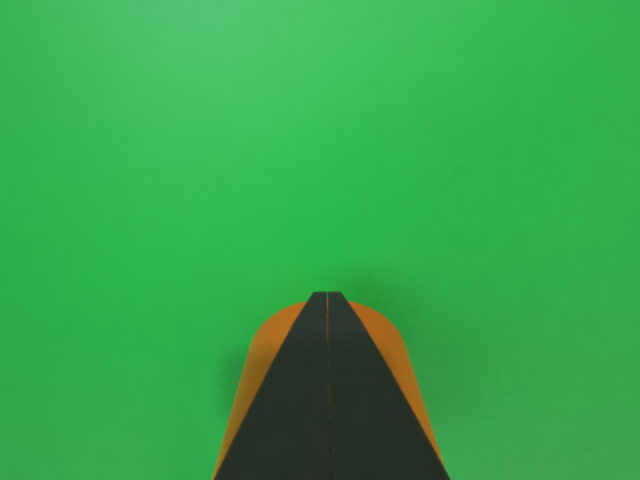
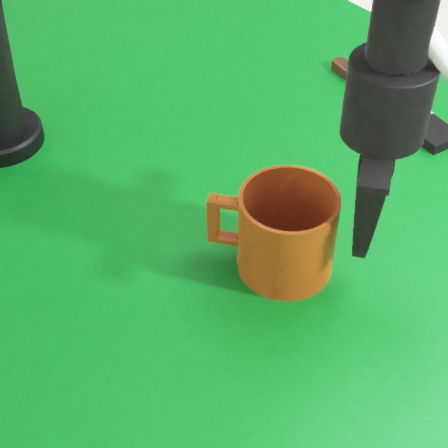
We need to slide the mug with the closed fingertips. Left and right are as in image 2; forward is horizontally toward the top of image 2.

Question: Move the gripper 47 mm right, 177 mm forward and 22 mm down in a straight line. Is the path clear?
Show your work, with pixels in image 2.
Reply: Path of the gripper's tip: (358, 254) to (377, 146)
Height above the table: 30 mm to 8 mm
Nothing is in the way.
Answer: Yes.
